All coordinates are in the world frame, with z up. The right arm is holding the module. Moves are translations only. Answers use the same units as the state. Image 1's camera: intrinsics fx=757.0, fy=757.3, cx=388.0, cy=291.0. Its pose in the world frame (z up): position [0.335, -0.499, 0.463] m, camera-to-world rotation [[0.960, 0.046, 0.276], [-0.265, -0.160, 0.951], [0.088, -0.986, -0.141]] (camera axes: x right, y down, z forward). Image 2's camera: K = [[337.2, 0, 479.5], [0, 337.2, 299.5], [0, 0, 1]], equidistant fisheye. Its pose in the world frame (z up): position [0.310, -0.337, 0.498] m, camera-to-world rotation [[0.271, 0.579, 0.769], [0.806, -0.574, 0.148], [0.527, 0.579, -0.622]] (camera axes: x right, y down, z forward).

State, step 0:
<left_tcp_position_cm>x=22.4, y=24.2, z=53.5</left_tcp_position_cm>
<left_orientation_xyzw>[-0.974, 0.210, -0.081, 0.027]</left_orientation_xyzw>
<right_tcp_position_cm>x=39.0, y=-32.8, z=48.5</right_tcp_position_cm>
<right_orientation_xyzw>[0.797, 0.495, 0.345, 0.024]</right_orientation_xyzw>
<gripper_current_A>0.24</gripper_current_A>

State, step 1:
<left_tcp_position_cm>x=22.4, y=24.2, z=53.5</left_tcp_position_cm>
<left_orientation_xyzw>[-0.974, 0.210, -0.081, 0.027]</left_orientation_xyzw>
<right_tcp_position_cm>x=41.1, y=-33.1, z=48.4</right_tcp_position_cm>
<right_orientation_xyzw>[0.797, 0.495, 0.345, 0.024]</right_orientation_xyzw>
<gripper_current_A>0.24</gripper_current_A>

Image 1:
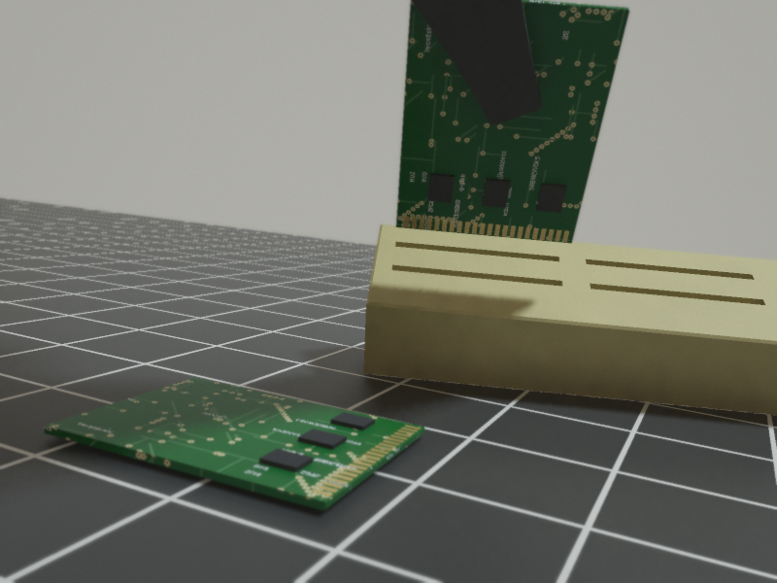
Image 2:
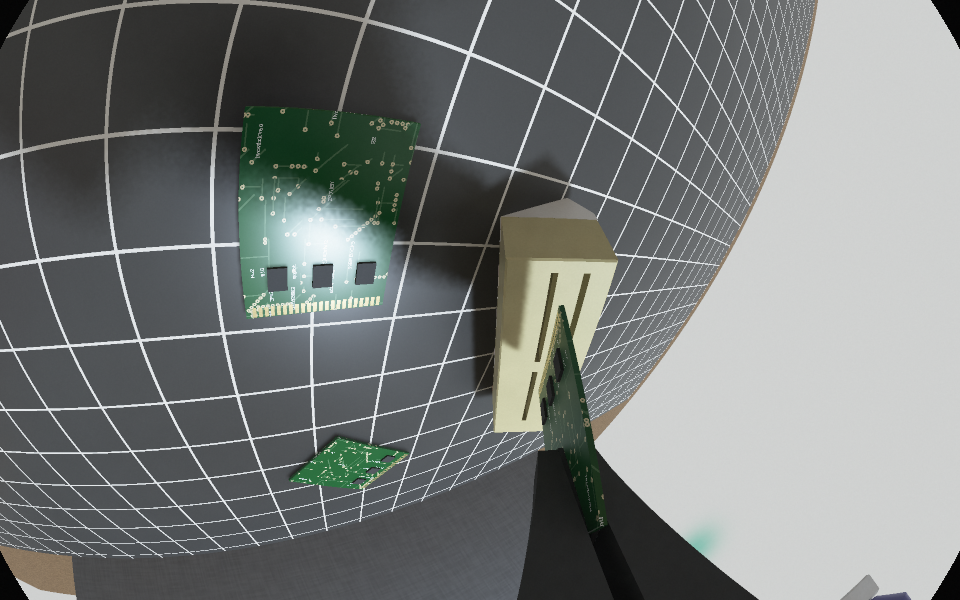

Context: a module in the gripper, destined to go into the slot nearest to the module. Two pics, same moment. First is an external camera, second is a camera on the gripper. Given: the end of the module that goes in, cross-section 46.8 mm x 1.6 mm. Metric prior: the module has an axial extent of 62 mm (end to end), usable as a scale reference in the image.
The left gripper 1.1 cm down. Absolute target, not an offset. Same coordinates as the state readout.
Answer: x=22.4, y=24.2, z=52.4
